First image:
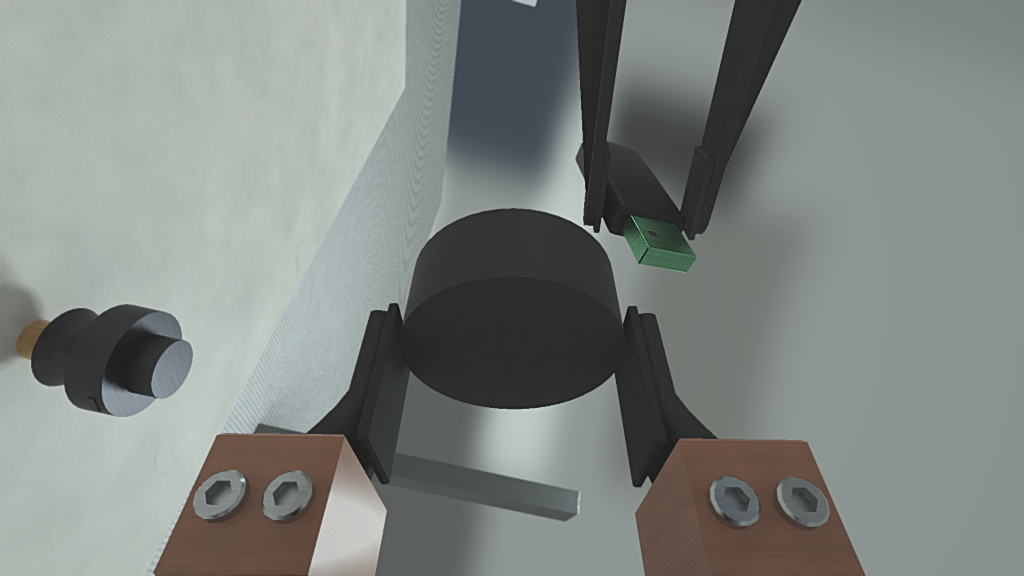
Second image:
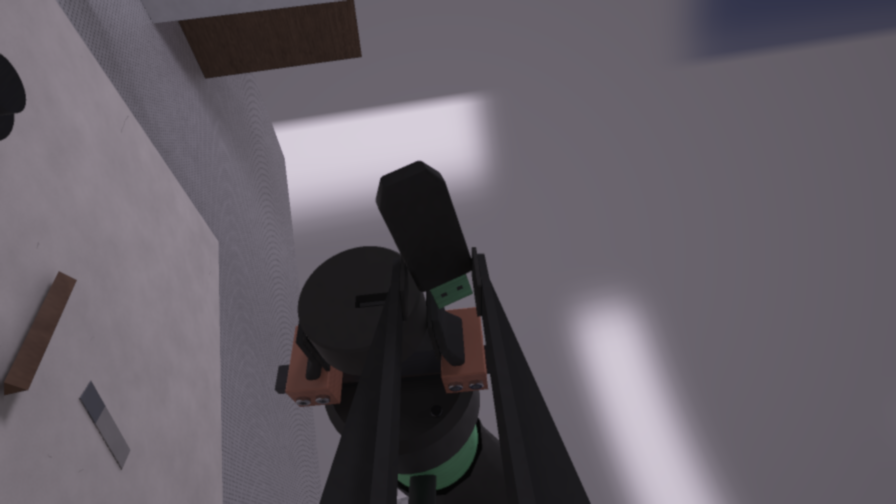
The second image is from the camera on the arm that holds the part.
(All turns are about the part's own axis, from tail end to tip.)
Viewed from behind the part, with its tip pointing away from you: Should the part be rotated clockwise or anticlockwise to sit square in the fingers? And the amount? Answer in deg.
16.6° clockwise
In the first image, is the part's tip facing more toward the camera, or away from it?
toward
